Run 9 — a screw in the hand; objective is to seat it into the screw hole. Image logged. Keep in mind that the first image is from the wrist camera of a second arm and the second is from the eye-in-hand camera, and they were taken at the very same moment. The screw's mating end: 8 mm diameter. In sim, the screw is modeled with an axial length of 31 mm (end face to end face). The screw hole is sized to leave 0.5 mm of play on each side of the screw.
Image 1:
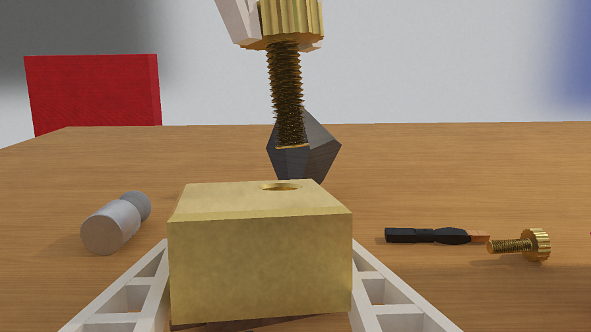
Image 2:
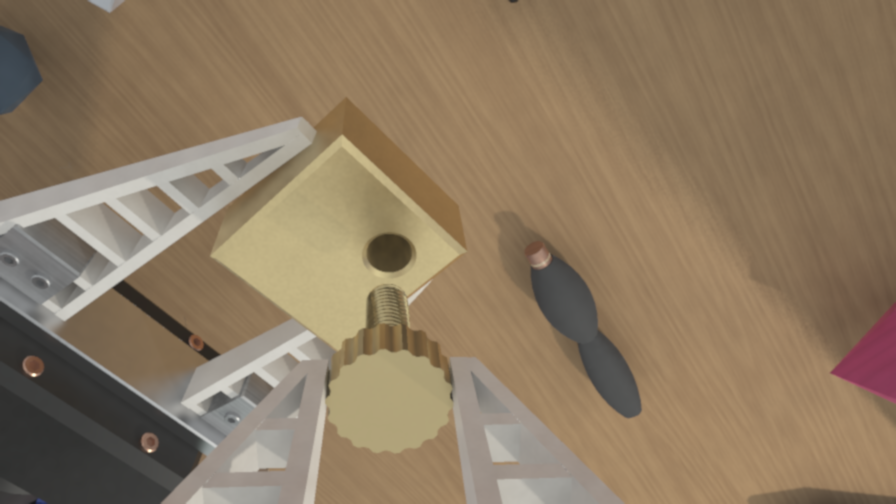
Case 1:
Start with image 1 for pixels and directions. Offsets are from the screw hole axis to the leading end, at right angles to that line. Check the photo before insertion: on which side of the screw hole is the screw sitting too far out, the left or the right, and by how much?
The right, 3.0 mm
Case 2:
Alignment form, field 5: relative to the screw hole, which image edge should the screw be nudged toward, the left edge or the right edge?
Left edge
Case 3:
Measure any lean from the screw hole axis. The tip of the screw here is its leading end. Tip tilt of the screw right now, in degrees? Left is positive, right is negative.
-4.7°
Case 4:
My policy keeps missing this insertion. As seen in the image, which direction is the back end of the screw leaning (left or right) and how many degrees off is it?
Left, 4.7 degrees
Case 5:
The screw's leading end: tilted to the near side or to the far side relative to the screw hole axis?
near side
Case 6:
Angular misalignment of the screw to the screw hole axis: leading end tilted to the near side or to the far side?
near side
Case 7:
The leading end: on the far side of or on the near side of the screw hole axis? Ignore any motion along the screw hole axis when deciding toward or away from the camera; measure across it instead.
near side
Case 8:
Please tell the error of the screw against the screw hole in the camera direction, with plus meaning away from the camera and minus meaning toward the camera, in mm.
-2.8 mm
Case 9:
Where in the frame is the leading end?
(292, 147)
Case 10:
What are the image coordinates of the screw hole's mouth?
(280, 186)
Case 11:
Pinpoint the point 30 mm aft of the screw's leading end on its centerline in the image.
(278, 13)
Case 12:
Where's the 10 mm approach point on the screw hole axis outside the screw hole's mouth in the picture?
(279, 144)
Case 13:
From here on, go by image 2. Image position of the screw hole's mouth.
(389, 255)
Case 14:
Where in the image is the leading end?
(387, 301)
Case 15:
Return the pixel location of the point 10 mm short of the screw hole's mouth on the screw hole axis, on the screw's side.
(389, 284)
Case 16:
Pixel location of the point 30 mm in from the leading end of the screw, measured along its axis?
(389, 399)
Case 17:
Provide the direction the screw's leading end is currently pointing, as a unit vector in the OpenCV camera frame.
[-0.08, -0.43, 0.90]
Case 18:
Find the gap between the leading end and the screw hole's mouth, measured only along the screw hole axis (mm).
9.6 mm
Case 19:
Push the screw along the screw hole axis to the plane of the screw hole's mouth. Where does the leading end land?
(386, 273)
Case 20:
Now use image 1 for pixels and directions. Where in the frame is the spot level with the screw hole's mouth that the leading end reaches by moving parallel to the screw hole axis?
(292, 188)
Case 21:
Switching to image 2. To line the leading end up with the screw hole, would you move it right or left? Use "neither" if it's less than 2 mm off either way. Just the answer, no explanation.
neither
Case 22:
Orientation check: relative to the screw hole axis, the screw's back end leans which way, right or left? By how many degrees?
right, 0.4°
